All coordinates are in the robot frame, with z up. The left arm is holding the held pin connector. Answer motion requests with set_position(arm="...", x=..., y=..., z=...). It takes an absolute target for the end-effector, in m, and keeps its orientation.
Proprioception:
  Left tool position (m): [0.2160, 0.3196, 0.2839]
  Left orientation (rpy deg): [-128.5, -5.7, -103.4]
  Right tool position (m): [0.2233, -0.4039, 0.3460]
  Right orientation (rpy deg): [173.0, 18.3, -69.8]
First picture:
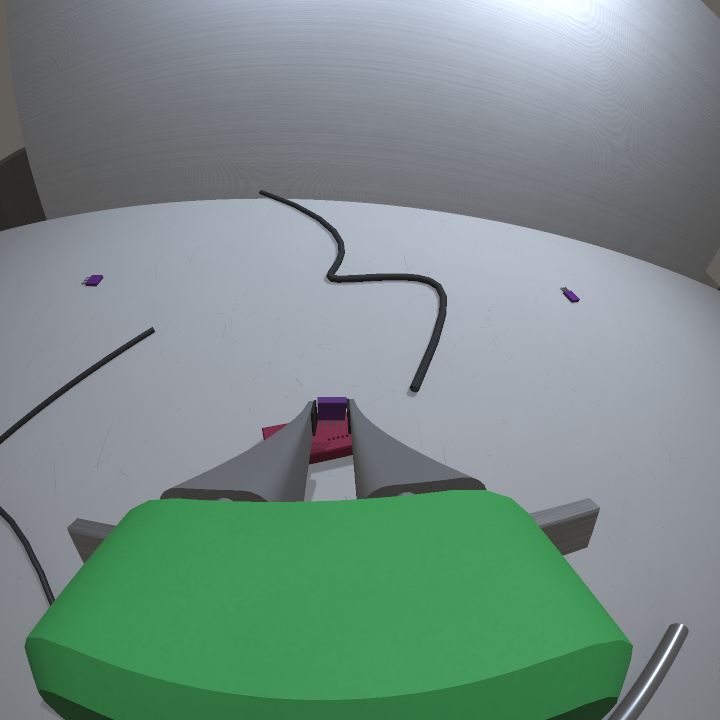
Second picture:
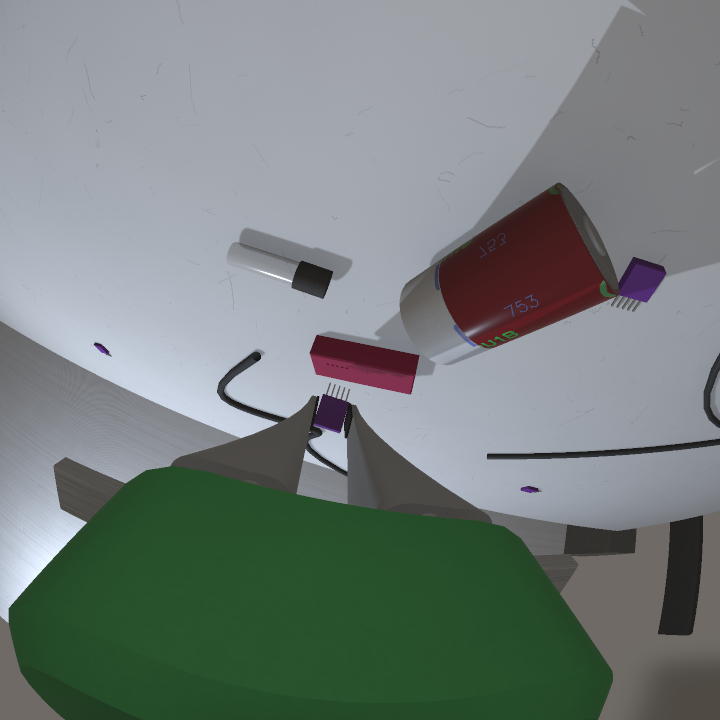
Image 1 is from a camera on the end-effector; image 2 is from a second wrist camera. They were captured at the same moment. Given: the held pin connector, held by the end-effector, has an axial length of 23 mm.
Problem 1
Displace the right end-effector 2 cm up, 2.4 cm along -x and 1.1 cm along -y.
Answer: set_position(arm="right", x=0.1993, y=-0.4149, z=0.3660)
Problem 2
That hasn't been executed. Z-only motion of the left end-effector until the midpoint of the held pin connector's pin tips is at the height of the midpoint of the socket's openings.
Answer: set_position(arm="left", x=0.2160, y=0.3196, z=0.2751)
